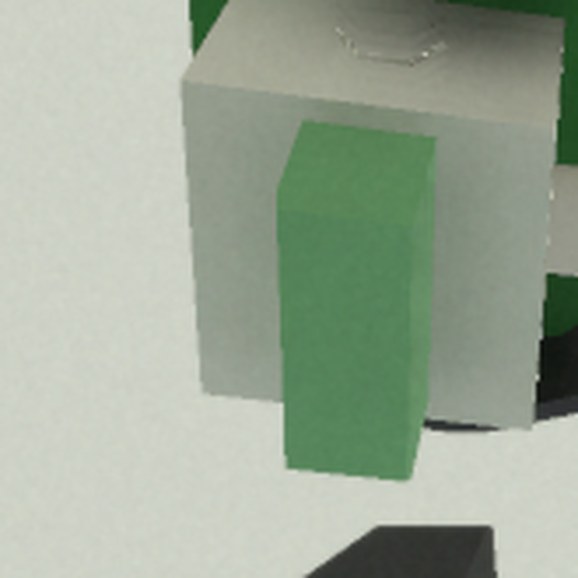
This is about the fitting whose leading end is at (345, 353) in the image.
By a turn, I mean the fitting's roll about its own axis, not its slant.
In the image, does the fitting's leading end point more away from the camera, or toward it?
Toward
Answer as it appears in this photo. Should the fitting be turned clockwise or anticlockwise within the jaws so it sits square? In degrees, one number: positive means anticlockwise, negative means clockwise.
4
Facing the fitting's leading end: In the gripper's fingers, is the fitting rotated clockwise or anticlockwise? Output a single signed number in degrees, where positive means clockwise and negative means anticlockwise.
4
